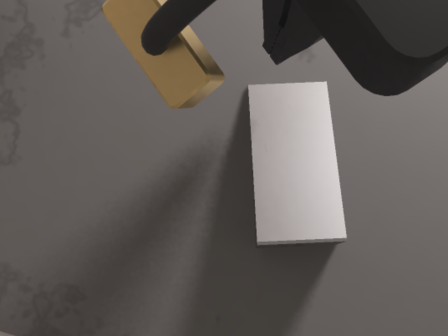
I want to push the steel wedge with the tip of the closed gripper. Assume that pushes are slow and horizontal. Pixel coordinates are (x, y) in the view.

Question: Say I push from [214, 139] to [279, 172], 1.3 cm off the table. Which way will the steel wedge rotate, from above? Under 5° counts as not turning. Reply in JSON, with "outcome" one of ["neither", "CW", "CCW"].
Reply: {"outcome": "CW"}
